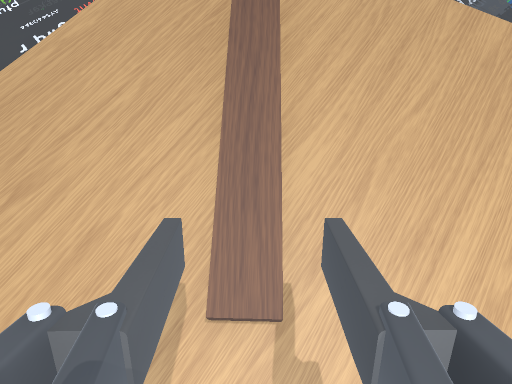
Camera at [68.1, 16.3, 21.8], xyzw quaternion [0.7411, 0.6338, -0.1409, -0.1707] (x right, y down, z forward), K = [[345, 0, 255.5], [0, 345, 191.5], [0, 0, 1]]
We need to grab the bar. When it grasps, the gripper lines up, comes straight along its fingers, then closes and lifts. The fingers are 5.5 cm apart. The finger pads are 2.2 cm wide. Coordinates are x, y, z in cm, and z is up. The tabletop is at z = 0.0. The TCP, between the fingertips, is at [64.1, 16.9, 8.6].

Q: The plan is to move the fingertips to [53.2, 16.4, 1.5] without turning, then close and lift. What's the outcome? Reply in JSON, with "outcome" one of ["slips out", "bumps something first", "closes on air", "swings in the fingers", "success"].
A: {"outcome": "bumps something first"}

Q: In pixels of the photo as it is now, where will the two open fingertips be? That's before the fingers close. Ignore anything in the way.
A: [184, 128] and [261, 128]

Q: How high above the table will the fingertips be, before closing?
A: 1.5 cm

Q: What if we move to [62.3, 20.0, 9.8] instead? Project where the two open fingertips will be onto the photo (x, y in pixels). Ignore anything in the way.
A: [252, 178] and [391, 179]

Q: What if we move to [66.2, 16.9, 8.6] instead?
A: [185, 298] and [335, 298]

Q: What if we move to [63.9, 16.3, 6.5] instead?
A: [178, 256] and [300, 256]

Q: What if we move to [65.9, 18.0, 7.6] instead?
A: [218, 289] and [355, 289]

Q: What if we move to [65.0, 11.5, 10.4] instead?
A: [6, 278] and [176, 277]

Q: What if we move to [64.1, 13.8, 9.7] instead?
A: [91, 247] and [244, 247]

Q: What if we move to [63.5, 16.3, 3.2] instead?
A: [189, 264] and [290, 264]
